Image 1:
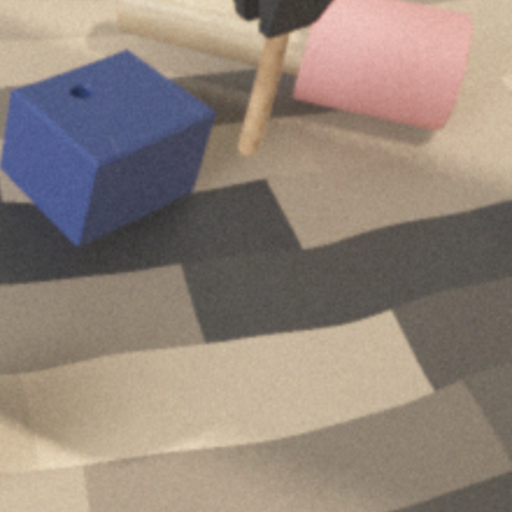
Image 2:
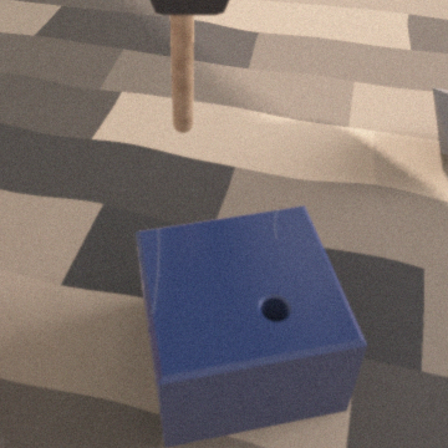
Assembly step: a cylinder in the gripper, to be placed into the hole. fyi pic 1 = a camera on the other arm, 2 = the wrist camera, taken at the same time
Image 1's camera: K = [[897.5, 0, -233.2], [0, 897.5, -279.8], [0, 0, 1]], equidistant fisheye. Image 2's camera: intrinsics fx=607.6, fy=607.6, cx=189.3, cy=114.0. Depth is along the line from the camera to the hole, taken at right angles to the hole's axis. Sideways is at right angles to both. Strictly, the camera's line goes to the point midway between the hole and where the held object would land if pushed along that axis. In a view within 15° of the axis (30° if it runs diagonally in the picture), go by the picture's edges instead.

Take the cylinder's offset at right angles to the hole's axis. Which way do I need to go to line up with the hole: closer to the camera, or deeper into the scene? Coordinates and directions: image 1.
Deeper into the scene.
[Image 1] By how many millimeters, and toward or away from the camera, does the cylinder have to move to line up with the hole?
18.6 mm away from the camera.
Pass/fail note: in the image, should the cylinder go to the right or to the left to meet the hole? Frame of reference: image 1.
To the left
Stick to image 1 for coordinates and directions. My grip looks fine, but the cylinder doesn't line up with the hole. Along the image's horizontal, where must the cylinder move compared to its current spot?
To the left of it.
